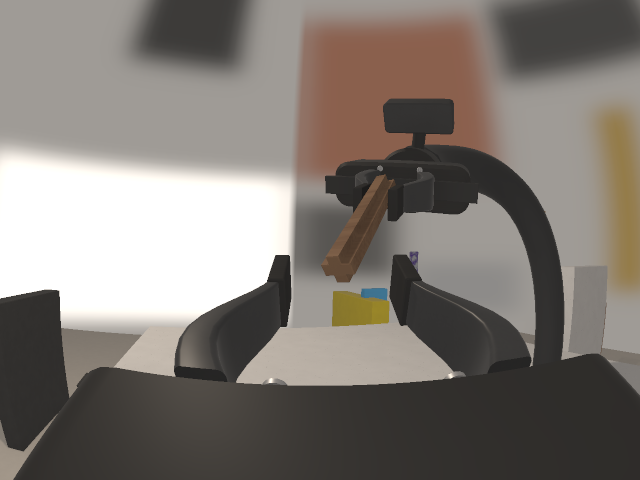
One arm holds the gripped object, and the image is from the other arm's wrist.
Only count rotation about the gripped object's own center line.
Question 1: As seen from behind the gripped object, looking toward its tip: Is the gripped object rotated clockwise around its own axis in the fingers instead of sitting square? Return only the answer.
Yes
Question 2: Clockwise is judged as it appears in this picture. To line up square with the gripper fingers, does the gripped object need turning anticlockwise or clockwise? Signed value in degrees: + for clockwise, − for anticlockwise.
14
